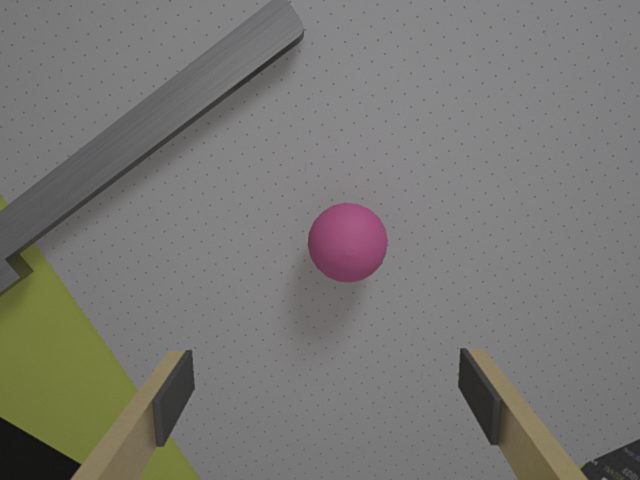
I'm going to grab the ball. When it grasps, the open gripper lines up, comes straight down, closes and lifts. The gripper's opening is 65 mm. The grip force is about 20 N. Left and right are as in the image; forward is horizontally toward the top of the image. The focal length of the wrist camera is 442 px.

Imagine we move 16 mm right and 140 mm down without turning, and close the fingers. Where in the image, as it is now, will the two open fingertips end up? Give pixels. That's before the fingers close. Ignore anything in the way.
[294, 244] and [411, 243]

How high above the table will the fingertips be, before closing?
27 mm

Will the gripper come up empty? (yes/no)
no

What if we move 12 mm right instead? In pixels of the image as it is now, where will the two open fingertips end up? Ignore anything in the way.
[242, 369] and [507, 367]

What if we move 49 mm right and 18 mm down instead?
[382, 338] and [612, 337]

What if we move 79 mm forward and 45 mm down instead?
[221, 63] and [431, 60]

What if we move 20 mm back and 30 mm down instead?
[223, 379] and [425, 378]
